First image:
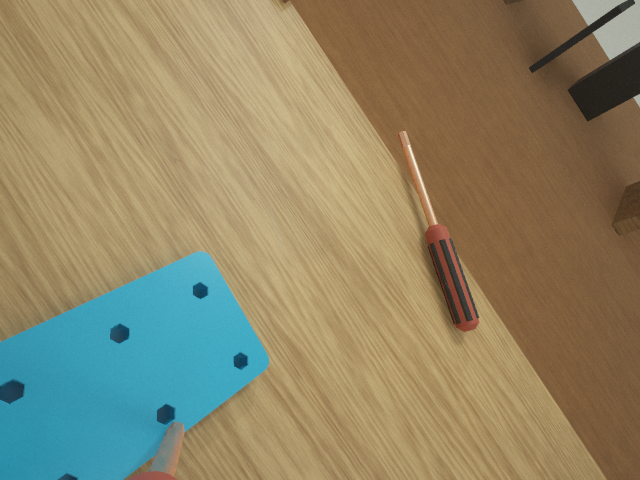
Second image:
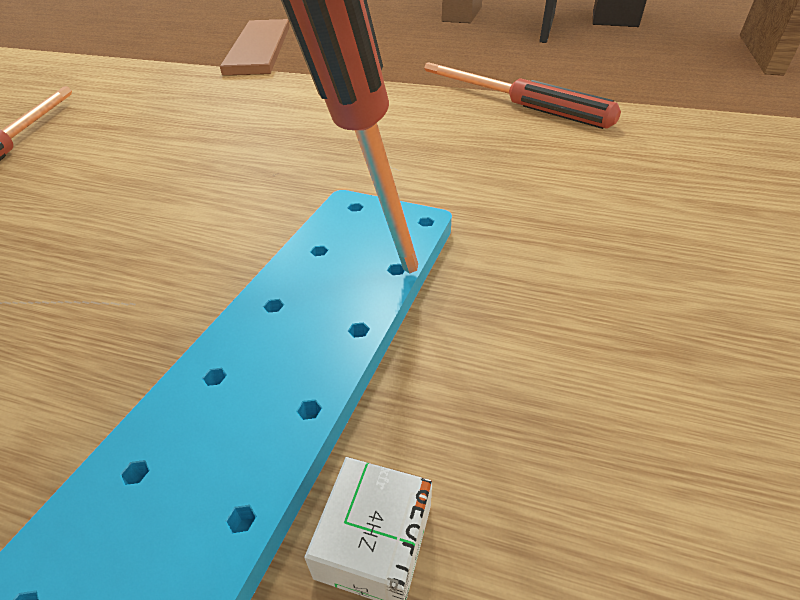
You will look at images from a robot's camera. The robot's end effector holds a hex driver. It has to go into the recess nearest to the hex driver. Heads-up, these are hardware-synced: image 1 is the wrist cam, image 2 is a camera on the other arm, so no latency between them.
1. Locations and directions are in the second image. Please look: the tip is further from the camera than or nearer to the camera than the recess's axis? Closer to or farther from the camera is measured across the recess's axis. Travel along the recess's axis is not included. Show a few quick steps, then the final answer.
The second image: tip at (411, 267), recess at (396, 269)
The first image: tip at (176, 429), recess at (166, 414)
Let g be the gap along the axis, d the offset away from the second image's camera, and s the offset to the right in the second image
s ≈ 4.8 mm
In the second image it looks 0.5 mm out along the axis: 0.77 g + 0.64 d - 0.01 s = 0.5
In the first image it looks 4.4 mm across the axis (down is positive): -0.82 d + 0.57 s = 4.4
Solving: g = 2.4 mm, d = -2.0 mm
So: Nearer
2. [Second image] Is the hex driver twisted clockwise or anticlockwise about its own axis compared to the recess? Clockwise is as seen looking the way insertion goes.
Anticlockwise
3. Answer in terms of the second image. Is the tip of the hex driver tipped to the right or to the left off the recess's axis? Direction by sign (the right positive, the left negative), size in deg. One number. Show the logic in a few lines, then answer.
Tip at (411, 267)
50 mm back along its center line: (375, 156)
If it were straight, that would be at (411, 115)
The difference has a component of 35.4 px to the left
At about 4.07 px/mm, that's 35.4 / 4.07 = 8.7 mm
Its back end leans asin(8.7 / 50) = 10° that way, so its tip points to the right
So: +10
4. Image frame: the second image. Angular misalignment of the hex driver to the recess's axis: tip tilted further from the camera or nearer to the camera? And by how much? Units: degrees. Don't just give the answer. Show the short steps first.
If it were straight, the hex driver would be seen about 51° from end-on
It's seen about 33° from end-on
Its back end leans 51 - 33 = 18° nearer to the camera, so its tip points further from the camera
So: 18 degrees further
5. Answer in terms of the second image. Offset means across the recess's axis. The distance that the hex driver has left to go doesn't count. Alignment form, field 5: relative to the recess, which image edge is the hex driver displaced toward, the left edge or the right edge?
Right edge
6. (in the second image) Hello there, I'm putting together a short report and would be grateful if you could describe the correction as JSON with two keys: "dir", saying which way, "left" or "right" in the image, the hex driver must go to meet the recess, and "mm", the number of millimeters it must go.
{"dir": "left", "mm": 4.8}
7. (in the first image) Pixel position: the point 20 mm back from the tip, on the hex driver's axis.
(170, 446)
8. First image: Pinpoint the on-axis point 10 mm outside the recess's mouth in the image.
(175, 414)
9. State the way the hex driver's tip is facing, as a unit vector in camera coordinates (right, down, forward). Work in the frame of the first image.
[-0.26, 0.22, 0.94]
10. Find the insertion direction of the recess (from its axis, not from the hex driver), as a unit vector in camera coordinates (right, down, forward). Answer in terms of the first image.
[-0.55, 0.34, 0.76]
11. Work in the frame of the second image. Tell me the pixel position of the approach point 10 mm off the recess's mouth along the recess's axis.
(395, 245)
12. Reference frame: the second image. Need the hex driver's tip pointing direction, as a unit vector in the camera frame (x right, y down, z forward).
[0.19, 0.46, 0.87]
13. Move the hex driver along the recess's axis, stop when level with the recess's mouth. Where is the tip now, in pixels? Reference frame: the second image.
(411, 273)
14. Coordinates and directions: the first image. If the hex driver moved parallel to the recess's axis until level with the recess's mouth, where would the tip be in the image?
(174, 429)
